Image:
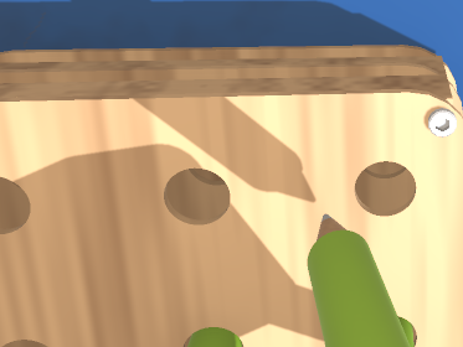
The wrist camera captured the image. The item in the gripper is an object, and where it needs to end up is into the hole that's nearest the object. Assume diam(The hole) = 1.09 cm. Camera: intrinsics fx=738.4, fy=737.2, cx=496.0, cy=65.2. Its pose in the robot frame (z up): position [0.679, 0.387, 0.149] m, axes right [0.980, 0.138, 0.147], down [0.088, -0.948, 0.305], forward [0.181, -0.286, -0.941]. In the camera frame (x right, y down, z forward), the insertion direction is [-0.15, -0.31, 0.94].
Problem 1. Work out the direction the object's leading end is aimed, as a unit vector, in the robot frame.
[-0.18, -0.11, -0.98]
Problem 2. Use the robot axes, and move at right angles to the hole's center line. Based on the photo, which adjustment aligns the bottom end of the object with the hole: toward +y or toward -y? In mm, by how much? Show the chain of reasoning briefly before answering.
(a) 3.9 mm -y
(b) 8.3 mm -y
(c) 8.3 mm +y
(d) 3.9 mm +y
Move to the right ≈ 9.9 mm, along [1.00, 0.02, 0.00]
Move away from the viewer ≈ -3.7 mm, along [0.02, -1.00, 0.00]
y: 9.9 × 0.02 + -3.7 × -1.0 = 3.9 mm
Answer: d
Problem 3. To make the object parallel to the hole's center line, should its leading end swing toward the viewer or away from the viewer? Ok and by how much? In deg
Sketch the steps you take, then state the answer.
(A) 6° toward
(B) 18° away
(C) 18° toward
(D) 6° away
Leading end at (325, 216)
30 mm back along its center line: (353, 305)
If it were straight, that would be at (309, 328)
The difference has a component of 19.8 px toward the viewer
At about 6.36 px/mm, that's 19.8 / 6.36 = 3.1 mm
Its back end leans asin(3.1 / 30) = 6° that way, so its leading end points away from the viewer
Answer: A
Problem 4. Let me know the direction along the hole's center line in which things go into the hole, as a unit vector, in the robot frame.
[0.00, 0.00, -1.00]
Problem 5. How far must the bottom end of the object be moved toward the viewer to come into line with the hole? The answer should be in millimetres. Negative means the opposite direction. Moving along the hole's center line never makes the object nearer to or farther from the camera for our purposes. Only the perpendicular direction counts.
3.7
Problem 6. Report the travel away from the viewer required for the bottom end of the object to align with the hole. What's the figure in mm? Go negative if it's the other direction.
-3.7
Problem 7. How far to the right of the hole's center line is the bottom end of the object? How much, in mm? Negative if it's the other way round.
-9.9
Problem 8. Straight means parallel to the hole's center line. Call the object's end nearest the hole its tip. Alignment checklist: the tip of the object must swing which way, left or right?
right
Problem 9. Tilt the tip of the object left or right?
Right
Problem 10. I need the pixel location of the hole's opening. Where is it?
(385, 189)
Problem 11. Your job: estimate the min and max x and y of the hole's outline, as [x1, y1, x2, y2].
[354, 161, 415, 216]
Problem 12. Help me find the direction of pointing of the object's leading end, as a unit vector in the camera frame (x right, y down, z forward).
[-0.34, -0.21, 0.92]
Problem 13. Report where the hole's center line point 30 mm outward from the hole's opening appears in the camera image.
(386, 288)
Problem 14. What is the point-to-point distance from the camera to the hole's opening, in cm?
13.4 cm
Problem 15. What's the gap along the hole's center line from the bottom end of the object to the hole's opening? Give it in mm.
3.8 mm
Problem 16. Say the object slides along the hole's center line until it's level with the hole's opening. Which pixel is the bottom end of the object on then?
(327, 205)
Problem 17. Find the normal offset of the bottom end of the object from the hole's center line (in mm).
10.6
